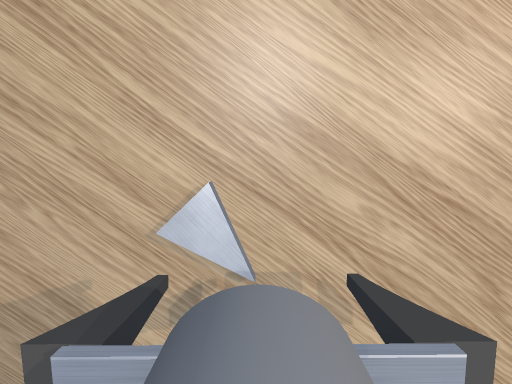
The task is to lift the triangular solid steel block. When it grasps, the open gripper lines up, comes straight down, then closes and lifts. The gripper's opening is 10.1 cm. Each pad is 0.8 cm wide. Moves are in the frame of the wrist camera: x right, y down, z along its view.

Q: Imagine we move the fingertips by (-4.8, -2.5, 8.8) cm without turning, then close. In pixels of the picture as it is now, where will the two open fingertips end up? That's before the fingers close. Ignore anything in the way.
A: (147, 220) and (259, 219)

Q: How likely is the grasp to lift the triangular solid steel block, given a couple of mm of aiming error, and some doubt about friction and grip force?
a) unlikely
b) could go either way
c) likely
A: b

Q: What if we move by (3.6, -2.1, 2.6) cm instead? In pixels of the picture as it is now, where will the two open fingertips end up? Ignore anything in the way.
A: (235, 235) and (387, 234)

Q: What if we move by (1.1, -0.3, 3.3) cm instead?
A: (199, 260) and (346, 259)

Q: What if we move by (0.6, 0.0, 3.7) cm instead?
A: (194, 263) and (336, 262)

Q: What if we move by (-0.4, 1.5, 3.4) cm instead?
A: (178, 285) and (323, 284)
